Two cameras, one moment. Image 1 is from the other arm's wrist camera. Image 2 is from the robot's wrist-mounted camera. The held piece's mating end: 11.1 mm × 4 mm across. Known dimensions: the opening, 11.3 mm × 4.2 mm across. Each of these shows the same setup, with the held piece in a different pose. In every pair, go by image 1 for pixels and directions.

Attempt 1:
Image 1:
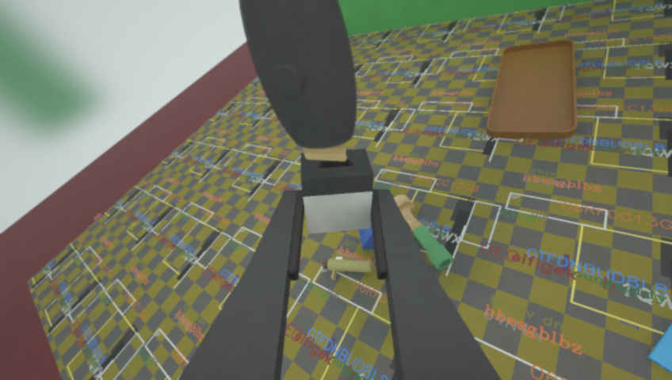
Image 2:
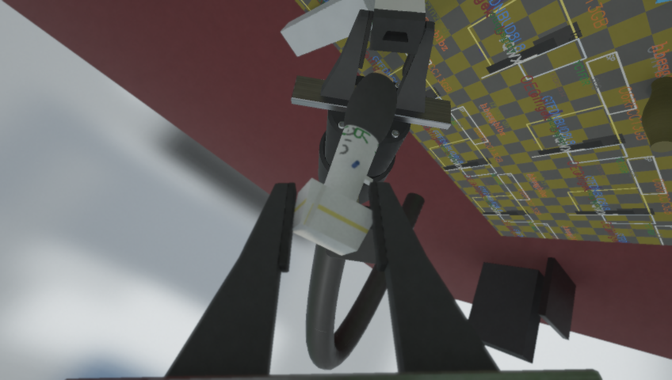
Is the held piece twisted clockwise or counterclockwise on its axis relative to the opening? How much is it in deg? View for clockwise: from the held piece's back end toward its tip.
25° clockwise

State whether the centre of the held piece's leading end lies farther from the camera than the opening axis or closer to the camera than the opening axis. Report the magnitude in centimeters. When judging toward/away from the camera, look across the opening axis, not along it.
1.25 cm closer

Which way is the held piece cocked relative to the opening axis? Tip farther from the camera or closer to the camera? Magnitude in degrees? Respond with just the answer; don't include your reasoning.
1° farther

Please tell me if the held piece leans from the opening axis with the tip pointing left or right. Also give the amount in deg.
10° right
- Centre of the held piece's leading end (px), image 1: (328, 155)
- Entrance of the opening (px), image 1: (335, 163)
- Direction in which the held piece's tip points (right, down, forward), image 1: [0.20, 0.73, 0.66]
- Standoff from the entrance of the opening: 1.10 cm

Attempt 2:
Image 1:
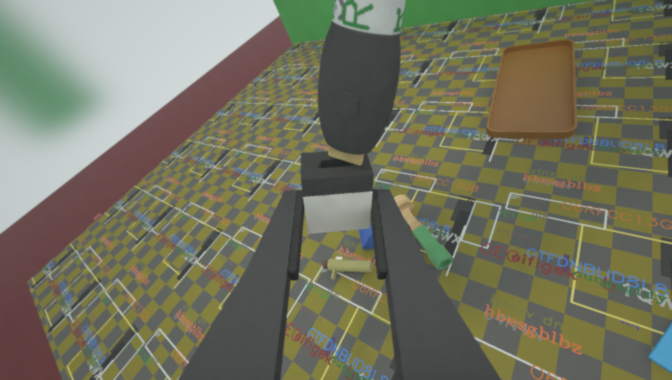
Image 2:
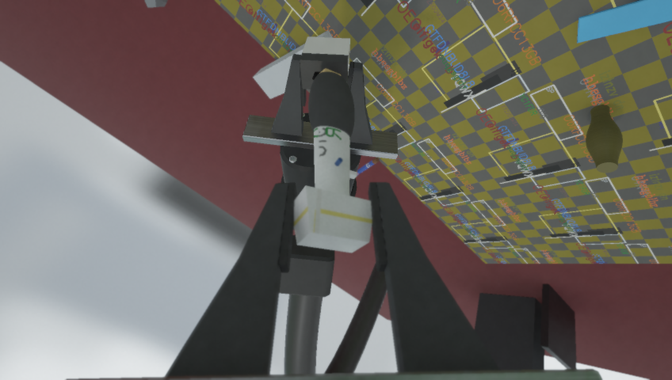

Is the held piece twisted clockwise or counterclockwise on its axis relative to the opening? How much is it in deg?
26° clockwise

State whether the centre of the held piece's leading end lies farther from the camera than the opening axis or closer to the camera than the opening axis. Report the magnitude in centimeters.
0.18 cm farther

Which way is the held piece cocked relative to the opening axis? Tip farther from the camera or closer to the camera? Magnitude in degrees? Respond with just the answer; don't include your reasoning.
6° farther

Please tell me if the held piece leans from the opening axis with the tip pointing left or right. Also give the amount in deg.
6° left
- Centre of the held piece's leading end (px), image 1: (346, 157)
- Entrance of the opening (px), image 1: (335, 163)
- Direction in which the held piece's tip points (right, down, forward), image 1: [-0.09, 0.68, 0.73]
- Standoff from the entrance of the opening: 0.10 cm

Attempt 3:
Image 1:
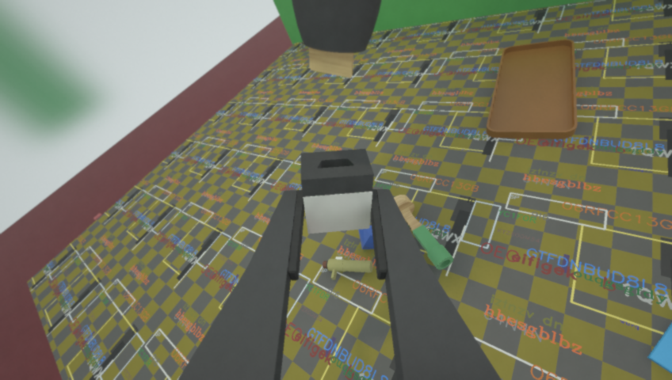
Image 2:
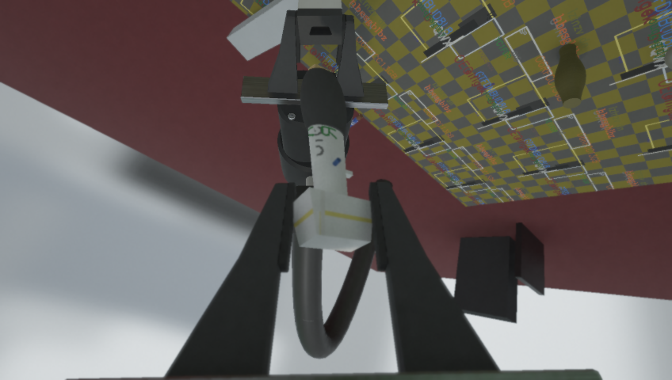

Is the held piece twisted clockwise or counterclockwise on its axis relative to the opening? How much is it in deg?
32° clockwise

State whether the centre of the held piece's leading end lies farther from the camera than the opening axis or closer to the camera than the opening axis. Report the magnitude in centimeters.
0.21 cm closer

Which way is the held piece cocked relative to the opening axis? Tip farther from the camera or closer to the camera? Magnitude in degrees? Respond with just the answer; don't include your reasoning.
1° farther

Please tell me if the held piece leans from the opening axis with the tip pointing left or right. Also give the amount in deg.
3° left
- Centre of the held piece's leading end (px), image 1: (333, 71)
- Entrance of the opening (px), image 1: (335, 163)
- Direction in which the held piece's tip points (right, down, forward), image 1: [-0.03, 0.75, 0.66]
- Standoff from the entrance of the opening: 2.80 cm
